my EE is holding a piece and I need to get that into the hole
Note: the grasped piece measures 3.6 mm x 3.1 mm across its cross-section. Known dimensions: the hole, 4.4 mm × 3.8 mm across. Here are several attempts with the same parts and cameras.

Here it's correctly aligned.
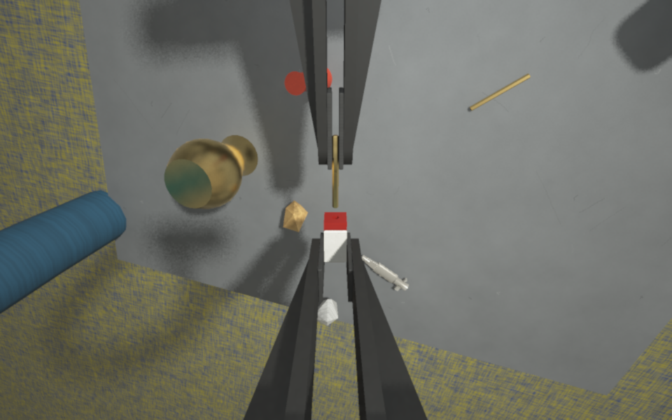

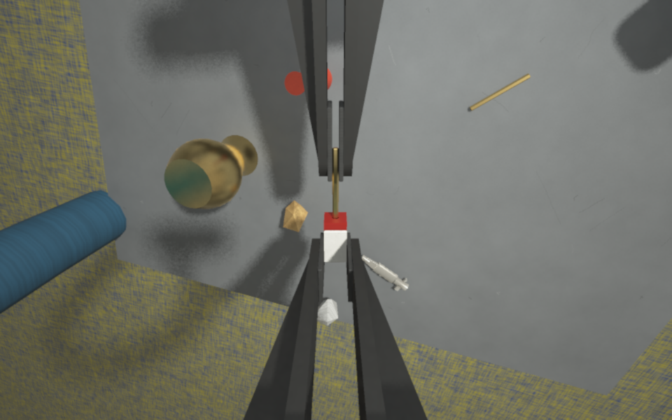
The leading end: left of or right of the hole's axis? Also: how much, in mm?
0.0 mm

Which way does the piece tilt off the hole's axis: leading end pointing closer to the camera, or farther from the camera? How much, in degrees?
0°

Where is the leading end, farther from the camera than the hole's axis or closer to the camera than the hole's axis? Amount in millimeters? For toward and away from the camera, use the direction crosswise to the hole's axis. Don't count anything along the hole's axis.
0.0 mm
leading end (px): (335, 217)
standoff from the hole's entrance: 0.2 mm

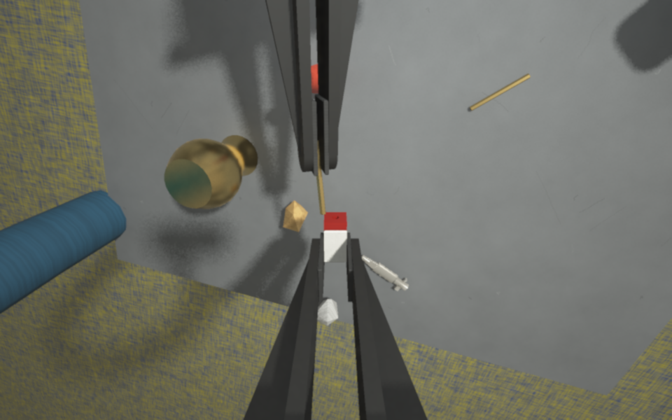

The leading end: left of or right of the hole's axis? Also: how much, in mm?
left, 7.1 mm

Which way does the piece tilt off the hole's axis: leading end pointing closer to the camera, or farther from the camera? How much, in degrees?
closer, 8°

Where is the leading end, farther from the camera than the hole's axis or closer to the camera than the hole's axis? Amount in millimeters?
closer, 2.1 mm
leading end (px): (323, 213)
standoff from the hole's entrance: 3.5 mm
